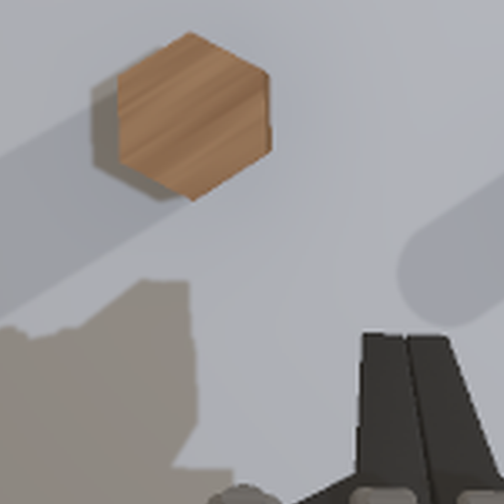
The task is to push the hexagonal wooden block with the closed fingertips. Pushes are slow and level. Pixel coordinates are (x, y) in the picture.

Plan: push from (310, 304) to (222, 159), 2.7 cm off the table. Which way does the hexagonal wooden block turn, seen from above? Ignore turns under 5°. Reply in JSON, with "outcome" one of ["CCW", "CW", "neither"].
{"outcome": "neither"}
